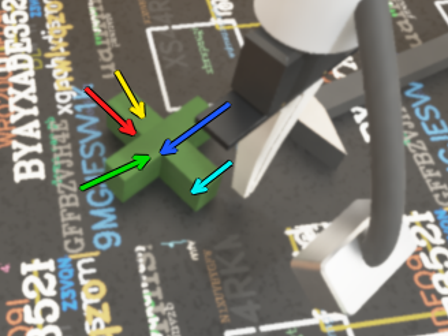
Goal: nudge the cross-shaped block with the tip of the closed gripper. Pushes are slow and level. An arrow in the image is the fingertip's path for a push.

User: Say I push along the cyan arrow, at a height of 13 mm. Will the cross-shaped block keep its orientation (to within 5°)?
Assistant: No
